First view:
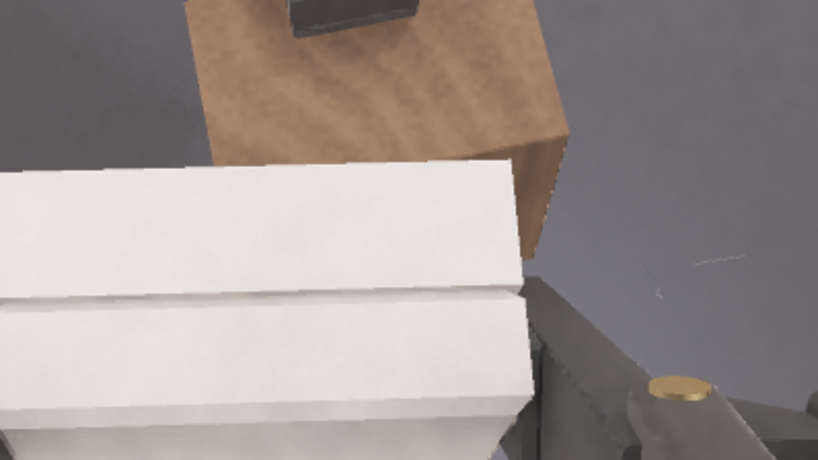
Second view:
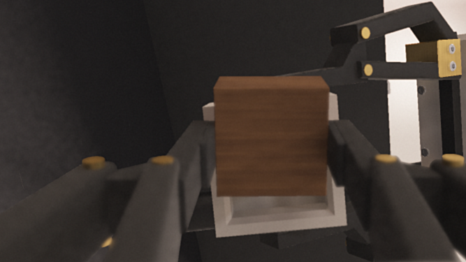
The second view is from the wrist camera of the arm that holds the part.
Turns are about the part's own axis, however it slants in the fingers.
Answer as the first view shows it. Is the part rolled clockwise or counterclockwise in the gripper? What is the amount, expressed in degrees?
0°
